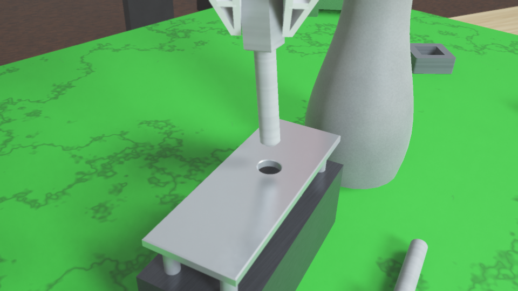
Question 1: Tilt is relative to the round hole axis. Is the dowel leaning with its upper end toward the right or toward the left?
Its upper end is leaning toward the left.

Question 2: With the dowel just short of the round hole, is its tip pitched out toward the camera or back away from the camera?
Out toward the camera

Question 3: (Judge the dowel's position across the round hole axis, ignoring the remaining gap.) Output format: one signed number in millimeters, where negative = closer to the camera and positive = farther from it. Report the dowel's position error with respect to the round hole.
2.7
